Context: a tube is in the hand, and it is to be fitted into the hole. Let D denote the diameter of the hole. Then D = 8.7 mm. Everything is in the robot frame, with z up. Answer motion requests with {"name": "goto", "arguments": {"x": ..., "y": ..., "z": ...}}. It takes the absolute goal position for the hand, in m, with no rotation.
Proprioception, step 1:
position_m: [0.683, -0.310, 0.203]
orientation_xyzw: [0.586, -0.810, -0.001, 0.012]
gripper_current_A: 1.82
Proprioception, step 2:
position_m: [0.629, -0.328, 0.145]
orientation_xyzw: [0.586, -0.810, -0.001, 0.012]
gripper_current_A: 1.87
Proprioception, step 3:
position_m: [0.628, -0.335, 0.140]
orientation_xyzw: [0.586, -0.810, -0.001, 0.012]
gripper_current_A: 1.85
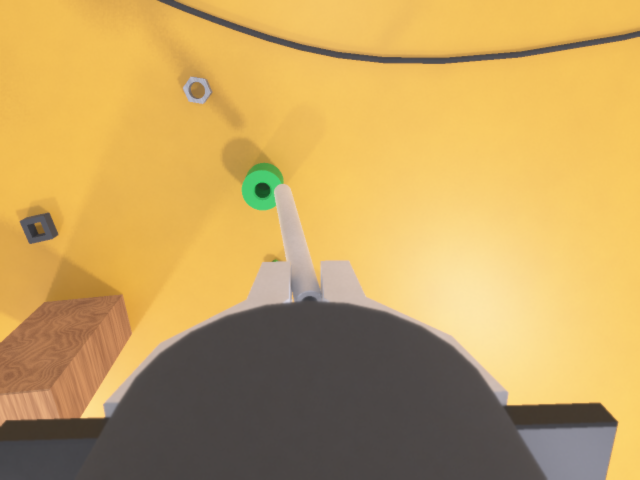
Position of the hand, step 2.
[0.629, -0.328, 0.145]
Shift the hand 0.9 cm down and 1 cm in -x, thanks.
{"name": "goto", "arguments": {"x": 0.618, "y": -0.335, "z": 0.131}}
